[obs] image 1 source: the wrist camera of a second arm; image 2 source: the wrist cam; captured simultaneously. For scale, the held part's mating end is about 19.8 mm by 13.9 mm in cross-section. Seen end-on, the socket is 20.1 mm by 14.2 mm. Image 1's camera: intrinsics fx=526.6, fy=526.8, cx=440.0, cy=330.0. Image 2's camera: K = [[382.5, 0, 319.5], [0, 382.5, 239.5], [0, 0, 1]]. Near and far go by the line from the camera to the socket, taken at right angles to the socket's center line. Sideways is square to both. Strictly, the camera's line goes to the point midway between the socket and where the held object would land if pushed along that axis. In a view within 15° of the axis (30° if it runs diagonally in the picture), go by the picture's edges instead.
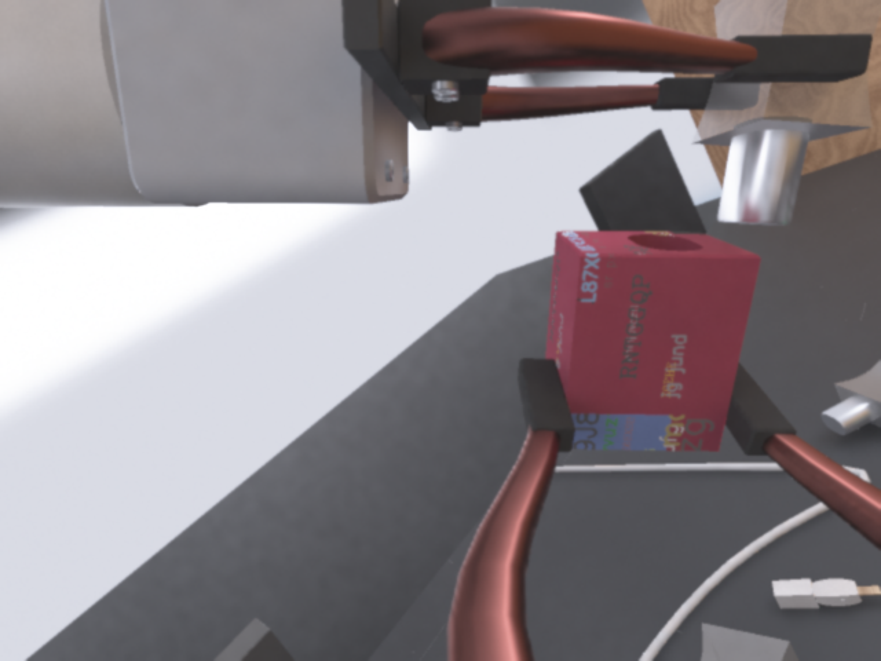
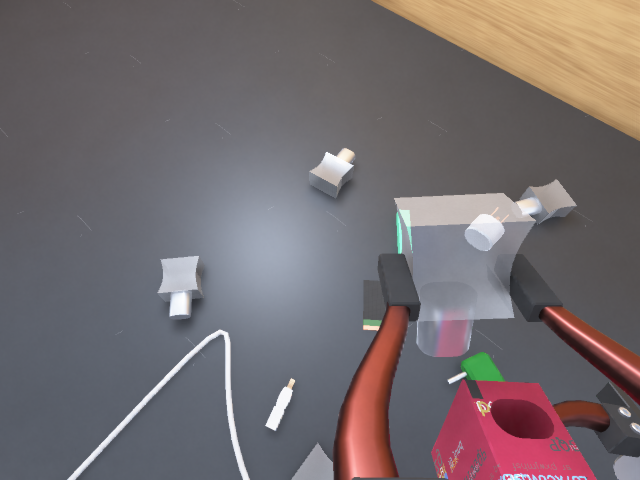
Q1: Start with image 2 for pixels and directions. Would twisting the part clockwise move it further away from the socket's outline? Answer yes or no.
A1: Yes

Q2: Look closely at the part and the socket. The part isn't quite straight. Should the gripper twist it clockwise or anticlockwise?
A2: anticlockwise

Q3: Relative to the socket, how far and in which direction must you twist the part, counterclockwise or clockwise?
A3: Twist it 2° counterclockwise.

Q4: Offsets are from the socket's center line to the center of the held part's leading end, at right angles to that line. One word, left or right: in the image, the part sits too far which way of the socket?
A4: left

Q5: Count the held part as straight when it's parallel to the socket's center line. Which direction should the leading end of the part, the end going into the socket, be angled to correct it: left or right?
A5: left

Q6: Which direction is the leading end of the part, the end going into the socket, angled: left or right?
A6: right

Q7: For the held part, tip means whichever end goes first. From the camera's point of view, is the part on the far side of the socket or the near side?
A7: The far side

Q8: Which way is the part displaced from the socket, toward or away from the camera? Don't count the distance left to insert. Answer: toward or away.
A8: away

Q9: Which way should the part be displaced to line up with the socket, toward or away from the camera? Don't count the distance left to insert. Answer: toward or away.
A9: toward
